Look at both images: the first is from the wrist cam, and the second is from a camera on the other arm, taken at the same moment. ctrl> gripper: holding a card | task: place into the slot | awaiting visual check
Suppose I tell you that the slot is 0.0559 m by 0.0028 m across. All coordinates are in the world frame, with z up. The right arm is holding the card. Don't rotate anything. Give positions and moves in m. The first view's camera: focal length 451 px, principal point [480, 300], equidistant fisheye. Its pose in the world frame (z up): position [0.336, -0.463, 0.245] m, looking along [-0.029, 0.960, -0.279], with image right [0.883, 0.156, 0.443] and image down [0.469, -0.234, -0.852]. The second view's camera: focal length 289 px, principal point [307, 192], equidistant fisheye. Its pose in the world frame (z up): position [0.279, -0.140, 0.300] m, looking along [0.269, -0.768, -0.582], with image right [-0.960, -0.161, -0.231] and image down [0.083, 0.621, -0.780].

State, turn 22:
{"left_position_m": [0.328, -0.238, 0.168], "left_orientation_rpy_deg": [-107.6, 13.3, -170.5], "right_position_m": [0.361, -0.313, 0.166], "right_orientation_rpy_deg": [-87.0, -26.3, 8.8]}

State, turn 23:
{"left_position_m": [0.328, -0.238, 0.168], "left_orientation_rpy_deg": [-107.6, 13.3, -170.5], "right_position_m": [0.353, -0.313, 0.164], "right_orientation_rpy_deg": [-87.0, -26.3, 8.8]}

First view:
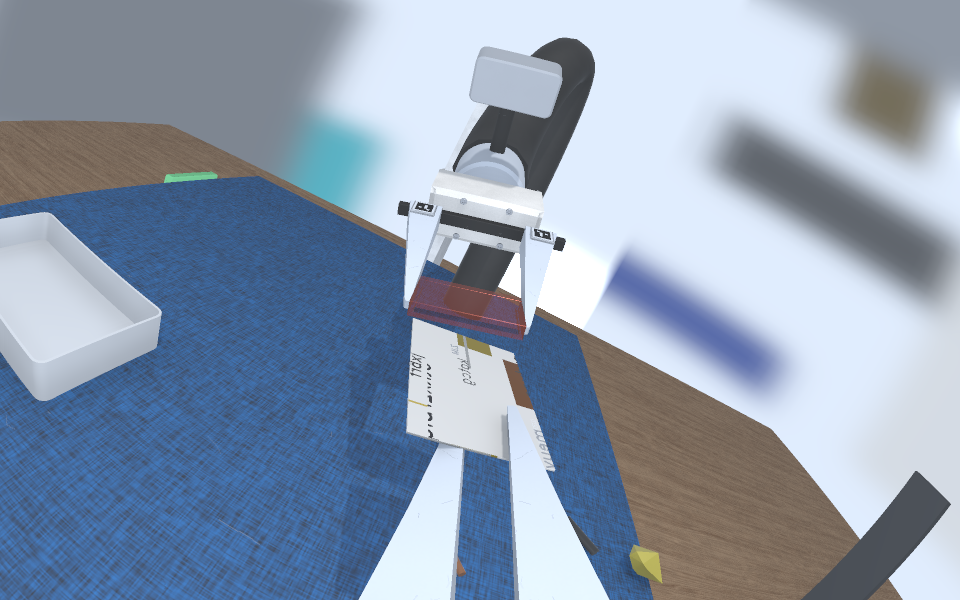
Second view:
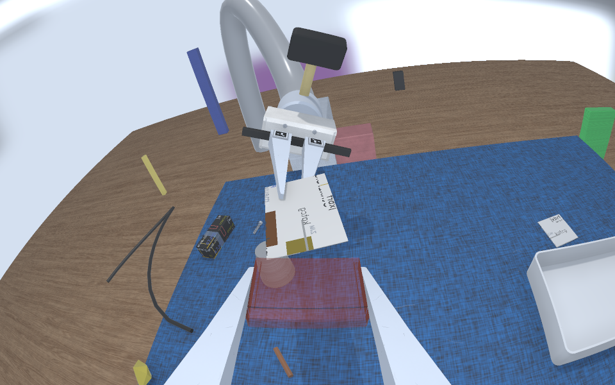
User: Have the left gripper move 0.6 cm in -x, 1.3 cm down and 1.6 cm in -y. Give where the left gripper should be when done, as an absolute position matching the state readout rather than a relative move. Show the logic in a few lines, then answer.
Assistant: Now at [0.328, -0.238, 0.168]
Move by [-0.006, -0.016, -0.013]
x: 0.328 - 0.006 = 0.322
y: -0.238 - 0.016 = -0.254
z: 0.168 - 0.013 = 0.155
Answer: [0.322, -0.254, 0.155]
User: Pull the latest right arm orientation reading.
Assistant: [-87.0, -26.3, 8.8]
